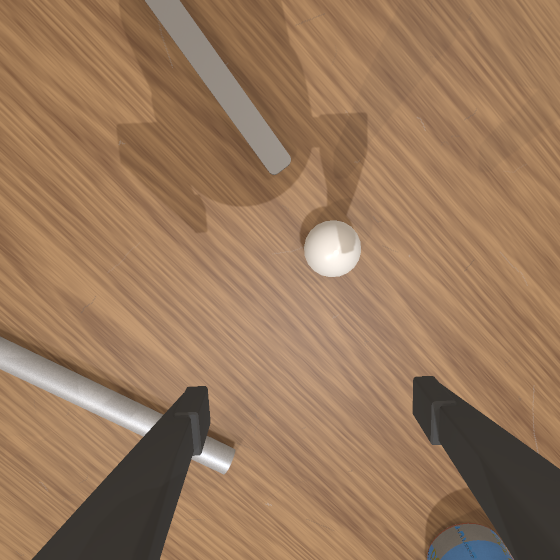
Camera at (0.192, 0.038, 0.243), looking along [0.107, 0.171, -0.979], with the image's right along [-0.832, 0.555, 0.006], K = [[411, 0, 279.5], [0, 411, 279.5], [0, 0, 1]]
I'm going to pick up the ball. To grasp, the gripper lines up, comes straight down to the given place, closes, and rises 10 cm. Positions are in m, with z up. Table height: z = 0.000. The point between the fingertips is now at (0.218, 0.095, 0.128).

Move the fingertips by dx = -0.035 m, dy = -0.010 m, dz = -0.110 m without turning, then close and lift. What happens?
It's held firmly, and lifts cleanly.

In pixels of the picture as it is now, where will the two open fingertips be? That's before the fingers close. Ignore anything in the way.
(282, 259) and (394, 254)

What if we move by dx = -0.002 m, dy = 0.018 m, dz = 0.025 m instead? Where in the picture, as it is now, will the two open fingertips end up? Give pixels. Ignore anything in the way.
(241, 506) and (487, 495)

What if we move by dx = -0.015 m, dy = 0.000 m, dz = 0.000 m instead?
(251, 378) and (456, 369)

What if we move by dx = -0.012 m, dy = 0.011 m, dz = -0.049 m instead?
(265, 352) and (412, 345)

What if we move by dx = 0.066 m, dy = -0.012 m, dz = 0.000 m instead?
(17, 482) and (212, 473)

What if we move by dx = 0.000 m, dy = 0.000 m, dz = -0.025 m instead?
(220, 370) and (390, 362)

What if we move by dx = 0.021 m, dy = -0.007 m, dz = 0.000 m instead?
(141, 422) and (343, 413)

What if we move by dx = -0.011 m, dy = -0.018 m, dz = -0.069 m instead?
(231, 287) and (365, 281)
